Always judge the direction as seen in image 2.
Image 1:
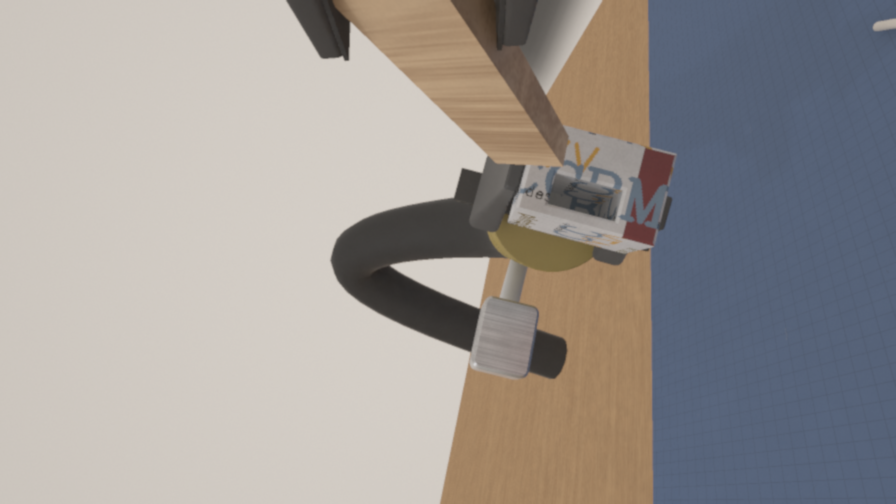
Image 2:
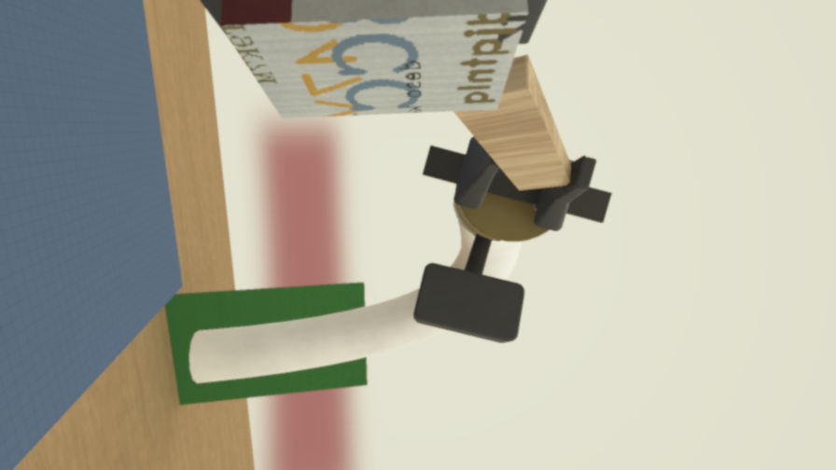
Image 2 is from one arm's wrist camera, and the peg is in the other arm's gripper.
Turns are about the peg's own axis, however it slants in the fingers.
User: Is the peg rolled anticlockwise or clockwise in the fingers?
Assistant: Anticlockwise
